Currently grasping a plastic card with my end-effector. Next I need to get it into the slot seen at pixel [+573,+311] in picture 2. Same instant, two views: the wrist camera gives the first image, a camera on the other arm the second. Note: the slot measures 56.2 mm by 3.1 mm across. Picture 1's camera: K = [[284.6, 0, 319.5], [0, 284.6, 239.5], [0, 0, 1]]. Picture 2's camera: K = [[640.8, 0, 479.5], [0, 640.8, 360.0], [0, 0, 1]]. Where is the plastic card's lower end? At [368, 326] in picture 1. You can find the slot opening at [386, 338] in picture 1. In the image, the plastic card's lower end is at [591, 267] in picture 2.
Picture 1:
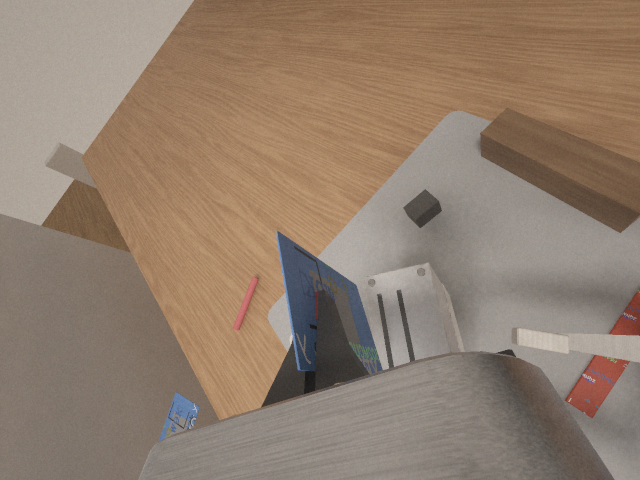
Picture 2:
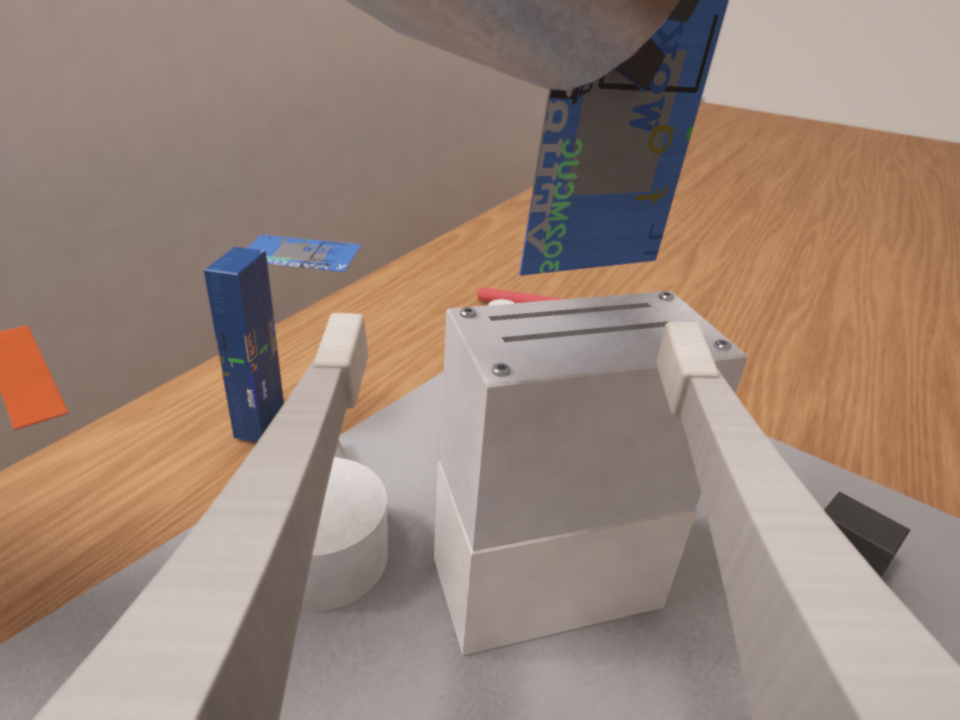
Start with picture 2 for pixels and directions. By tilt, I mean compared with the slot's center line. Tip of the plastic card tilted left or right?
Left
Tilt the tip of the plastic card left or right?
Right
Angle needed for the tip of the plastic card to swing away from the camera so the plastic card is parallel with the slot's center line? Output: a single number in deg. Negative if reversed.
+1
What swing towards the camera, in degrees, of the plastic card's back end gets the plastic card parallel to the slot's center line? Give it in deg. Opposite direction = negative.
+1
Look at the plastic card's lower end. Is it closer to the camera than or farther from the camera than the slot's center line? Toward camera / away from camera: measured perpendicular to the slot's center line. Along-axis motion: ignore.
farther
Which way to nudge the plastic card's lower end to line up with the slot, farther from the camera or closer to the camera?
closer
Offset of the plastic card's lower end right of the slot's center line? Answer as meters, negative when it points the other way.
+0.0034
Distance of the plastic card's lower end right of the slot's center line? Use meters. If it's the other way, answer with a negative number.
+0.0034
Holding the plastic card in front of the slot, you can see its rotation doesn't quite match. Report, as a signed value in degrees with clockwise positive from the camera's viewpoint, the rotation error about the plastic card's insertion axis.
-11 degrees
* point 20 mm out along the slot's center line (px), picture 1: [376, 336]
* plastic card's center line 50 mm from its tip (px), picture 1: [330, 309]
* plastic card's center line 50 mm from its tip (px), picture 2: [628, 103]
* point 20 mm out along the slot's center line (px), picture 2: [582, 253]
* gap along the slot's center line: 0.0119 m
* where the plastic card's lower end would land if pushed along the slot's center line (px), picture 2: [585, 300]
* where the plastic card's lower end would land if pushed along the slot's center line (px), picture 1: [375, 327]
